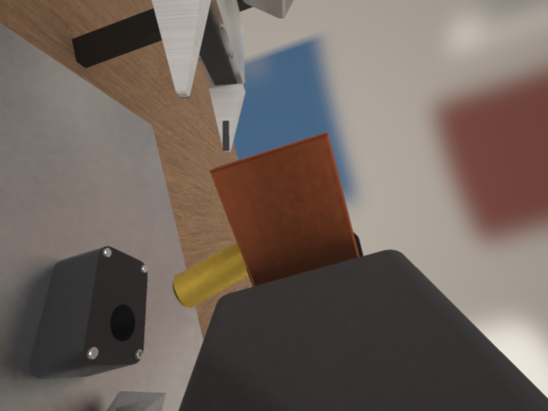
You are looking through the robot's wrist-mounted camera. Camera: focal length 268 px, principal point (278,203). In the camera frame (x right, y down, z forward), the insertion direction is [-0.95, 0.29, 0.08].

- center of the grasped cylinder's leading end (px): (181,292)
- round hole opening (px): (123,322)
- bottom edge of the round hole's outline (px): (125,340)
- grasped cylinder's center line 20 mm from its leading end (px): (211,276)
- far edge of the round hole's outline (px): (134,318)
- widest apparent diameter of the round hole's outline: 37 px
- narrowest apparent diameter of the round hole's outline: 25 px
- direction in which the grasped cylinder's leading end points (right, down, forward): [-0.88, 0.48, -0.05]
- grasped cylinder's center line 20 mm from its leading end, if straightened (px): (212,283)
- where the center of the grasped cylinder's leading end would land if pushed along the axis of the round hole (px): (115,311)
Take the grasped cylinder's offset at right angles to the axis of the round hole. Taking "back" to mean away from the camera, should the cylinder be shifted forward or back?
back
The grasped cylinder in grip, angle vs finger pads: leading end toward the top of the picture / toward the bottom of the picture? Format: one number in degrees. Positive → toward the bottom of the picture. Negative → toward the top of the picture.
10
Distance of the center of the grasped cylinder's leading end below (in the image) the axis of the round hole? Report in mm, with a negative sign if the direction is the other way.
-7.6
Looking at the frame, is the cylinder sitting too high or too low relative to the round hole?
Too high
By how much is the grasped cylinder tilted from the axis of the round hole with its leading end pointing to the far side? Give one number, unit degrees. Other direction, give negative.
-4
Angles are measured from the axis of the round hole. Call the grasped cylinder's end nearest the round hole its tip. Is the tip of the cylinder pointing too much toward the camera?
Yes
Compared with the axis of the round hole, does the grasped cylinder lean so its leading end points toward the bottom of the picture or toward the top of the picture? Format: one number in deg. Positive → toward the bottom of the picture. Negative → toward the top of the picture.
13
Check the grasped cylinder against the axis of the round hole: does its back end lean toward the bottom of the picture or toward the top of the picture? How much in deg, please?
13° up
